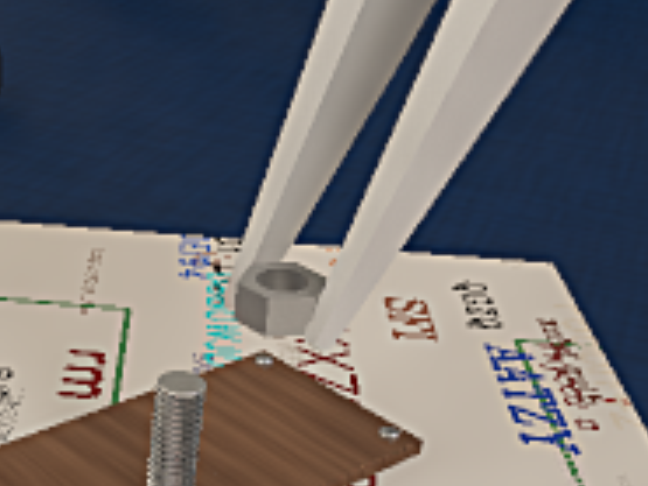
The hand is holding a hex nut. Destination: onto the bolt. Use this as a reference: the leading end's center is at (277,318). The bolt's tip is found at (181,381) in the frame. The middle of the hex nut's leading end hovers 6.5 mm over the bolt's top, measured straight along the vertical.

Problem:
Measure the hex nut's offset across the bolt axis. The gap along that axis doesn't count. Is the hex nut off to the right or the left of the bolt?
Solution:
It's off to the right.
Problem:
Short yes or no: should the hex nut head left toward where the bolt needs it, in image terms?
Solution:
Yes
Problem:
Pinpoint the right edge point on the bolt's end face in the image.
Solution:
(206,384)
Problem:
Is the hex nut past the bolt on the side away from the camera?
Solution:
Yes
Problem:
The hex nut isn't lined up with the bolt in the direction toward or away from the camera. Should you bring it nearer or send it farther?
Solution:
Nearer
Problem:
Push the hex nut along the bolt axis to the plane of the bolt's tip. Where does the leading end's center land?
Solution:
(273,346)
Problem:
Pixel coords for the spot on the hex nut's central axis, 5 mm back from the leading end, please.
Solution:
(280,296)
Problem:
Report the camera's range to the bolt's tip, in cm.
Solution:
23.2 cm
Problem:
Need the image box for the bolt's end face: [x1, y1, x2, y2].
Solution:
[157, 369, 206, 394]
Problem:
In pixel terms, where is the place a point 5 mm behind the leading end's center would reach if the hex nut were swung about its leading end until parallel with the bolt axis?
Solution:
(281,295)
